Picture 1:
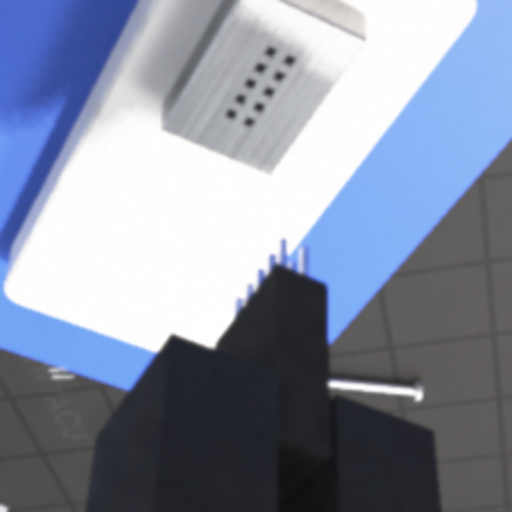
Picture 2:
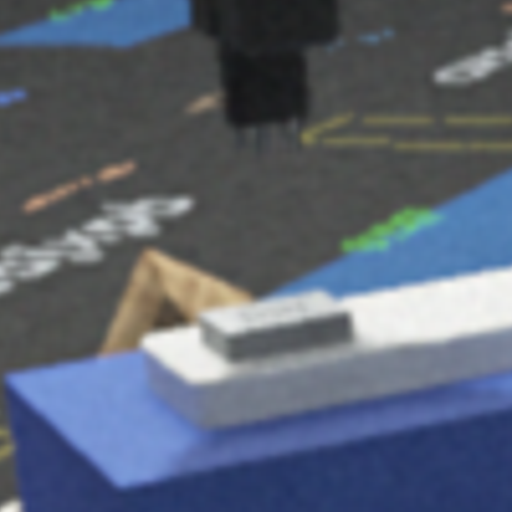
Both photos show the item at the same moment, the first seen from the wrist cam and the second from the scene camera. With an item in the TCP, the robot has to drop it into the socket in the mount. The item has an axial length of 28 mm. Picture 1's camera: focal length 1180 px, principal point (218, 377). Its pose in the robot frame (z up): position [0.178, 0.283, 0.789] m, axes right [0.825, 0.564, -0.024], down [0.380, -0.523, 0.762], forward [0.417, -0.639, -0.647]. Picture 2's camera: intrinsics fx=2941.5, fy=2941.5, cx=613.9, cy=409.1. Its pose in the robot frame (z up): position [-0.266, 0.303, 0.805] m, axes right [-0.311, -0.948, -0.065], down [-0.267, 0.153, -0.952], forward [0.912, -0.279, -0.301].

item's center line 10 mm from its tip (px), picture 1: (268, 341)
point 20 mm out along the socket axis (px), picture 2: (263, 201)
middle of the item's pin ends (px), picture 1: (270, 274)
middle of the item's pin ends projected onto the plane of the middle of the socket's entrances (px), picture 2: (286, 304)
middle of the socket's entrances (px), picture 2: (274, 311)
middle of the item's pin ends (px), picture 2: (271, 153)
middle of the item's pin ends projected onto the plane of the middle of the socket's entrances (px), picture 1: (269, 118)
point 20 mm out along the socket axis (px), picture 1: (259, 198)
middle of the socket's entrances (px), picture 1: (260, 88)
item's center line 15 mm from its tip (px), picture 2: (263, 68)
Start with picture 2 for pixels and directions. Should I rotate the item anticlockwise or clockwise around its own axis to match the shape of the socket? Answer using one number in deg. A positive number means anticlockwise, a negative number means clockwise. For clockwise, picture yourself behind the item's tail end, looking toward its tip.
0.0
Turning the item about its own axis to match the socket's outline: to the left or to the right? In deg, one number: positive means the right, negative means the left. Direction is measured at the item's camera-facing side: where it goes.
0.0
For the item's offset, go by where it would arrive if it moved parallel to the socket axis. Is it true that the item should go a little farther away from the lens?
No
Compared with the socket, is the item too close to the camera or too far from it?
Too far
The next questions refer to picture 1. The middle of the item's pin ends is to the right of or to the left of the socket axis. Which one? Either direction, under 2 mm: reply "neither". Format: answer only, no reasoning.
neither
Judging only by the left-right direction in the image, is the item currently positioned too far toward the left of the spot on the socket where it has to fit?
No
